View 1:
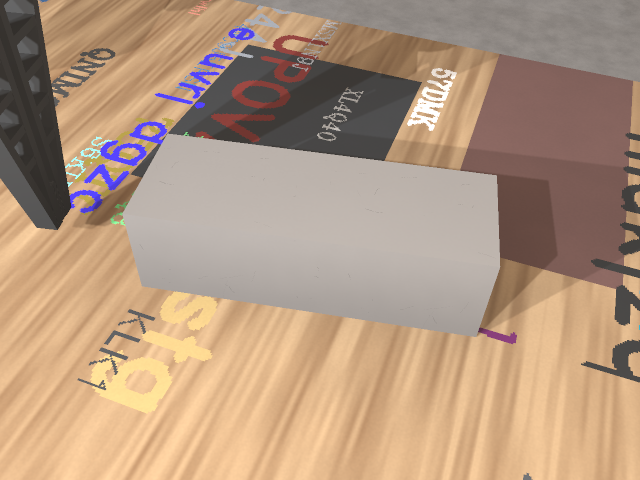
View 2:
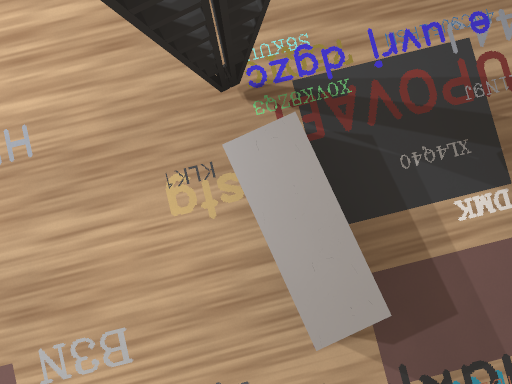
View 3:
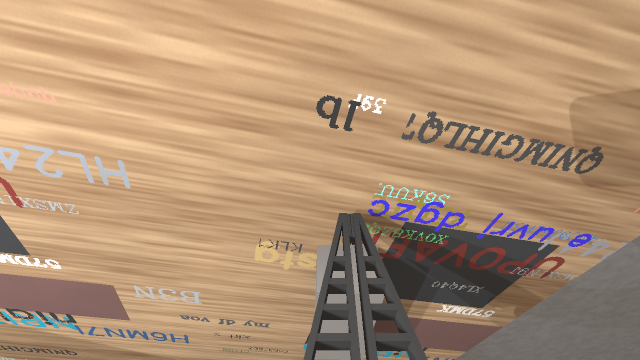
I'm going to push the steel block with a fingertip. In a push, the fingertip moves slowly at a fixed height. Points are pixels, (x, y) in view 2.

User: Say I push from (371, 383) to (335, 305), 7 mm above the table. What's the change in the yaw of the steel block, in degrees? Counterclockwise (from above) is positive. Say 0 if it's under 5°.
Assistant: 0
